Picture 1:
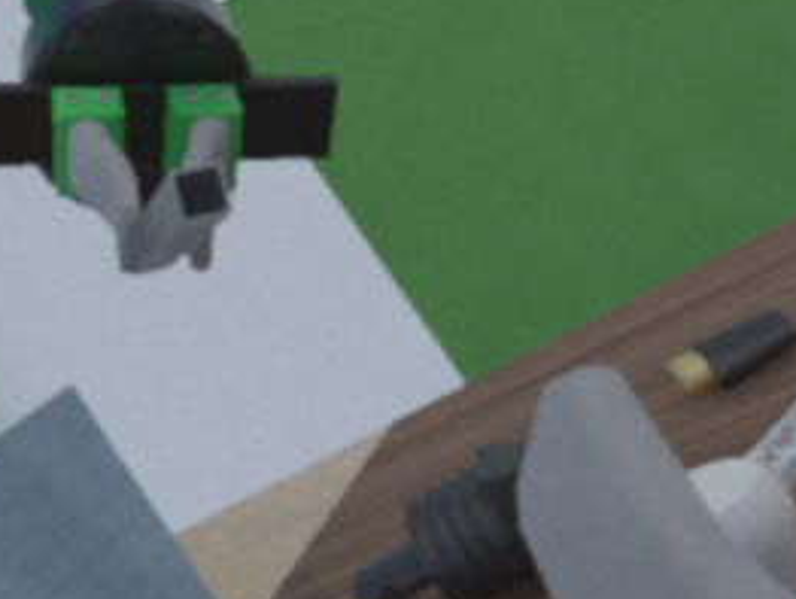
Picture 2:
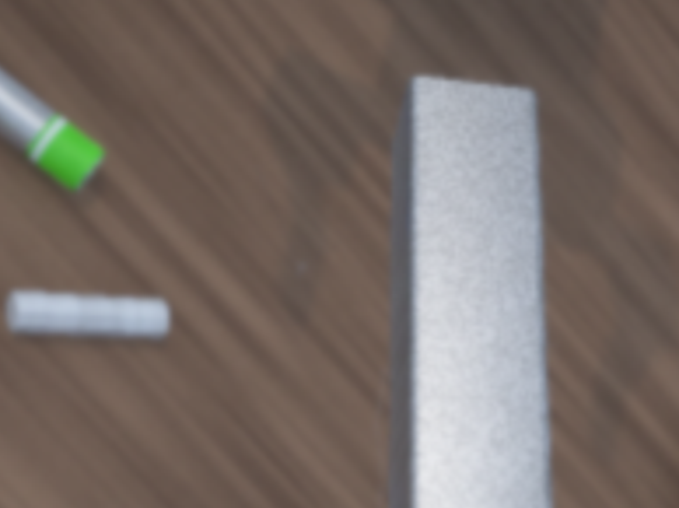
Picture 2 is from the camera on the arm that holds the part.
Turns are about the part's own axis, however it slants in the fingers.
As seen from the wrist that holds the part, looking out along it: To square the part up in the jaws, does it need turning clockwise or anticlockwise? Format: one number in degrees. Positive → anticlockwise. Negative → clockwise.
+11.8
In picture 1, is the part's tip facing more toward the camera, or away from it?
toward
